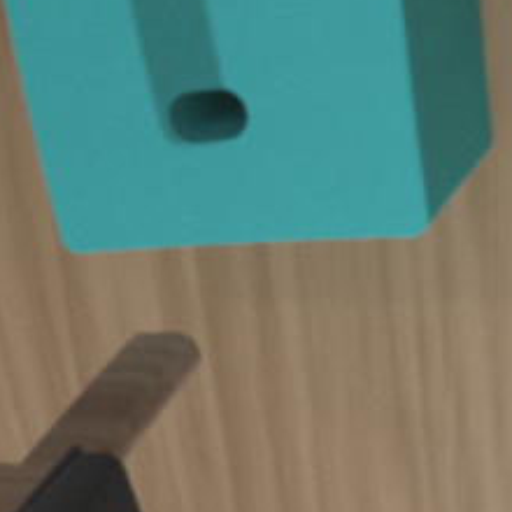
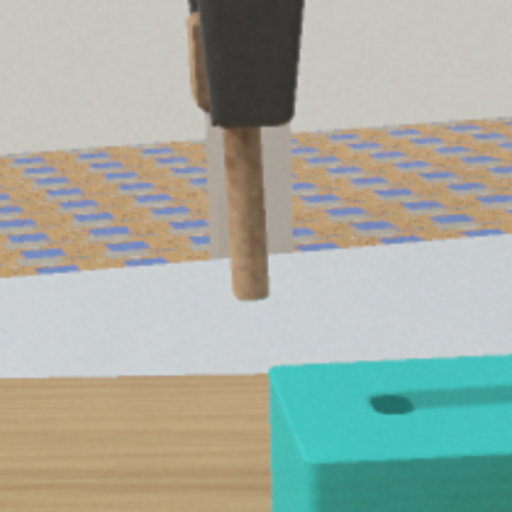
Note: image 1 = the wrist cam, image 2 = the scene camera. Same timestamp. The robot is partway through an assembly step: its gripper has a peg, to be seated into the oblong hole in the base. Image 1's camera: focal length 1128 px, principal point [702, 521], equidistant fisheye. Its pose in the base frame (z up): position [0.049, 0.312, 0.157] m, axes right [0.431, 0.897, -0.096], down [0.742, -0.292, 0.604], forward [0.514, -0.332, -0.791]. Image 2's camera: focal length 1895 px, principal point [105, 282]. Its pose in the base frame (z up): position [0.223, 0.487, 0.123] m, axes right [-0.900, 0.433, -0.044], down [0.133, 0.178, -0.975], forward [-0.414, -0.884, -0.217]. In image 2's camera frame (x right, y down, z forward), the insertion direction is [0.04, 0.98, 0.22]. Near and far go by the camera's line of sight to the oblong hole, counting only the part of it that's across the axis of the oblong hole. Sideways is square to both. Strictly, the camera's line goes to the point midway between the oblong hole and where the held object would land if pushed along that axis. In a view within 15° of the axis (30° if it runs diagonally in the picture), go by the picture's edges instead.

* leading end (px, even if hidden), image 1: [165, 351]
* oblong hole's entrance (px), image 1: [207, 116]
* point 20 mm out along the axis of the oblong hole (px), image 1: [127, 172]
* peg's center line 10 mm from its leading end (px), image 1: [127, 396]
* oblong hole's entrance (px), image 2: [392, 404]
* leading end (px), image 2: [250, 294]
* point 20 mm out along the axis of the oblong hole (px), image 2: [390, 289]
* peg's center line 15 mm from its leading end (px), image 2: [245, 206]
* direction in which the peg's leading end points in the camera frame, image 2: [0.07, 0.97, 0.22]
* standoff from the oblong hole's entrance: 20 mm
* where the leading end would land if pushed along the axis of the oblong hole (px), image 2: [254, 409]
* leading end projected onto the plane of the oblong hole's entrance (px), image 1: [234, 279]
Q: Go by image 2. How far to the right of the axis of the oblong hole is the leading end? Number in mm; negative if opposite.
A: -23
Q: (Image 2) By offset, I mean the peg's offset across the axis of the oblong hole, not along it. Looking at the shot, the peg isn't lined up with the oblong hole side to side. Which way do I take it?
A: Right
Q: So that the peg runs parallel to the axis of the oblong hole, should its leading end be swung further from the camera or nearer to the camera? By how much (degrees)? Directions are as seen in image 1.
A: further, 1 degree
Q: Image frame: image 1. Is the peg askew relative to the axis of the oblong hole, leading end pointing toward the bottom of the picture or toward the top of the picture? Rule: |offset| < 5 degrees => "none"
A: none
